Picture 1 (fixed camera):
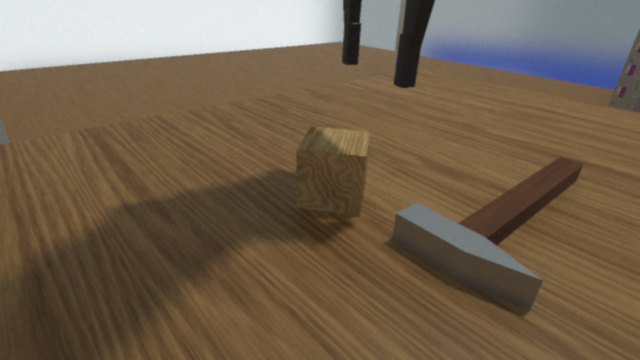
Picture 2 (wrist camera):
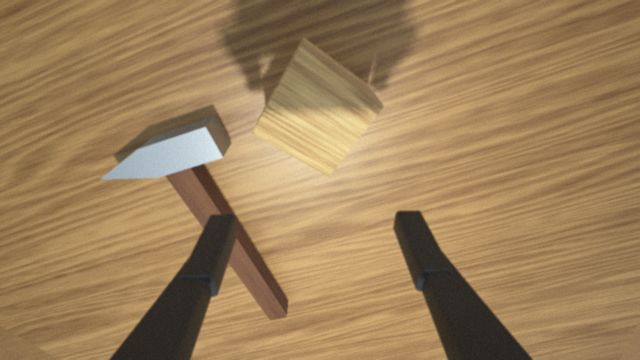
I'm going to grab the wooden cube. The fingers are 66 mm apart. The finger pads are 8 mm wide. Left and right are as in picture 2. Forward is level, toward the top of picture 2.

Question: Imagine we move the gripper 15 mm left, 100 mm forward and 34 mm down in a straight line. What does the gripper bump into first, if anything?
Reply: Nothing
